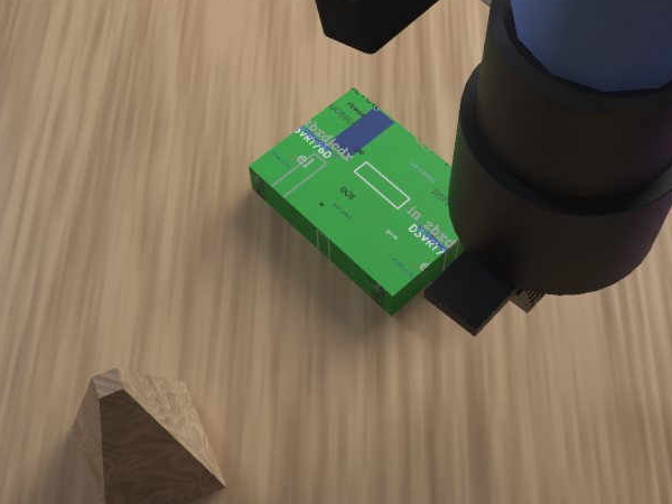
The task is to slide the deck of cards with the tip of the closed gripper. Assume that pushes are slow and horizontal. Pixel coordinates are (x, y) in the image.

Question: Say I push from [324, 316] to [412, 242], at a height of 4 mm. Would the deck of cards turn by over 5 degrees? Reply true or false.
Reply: true
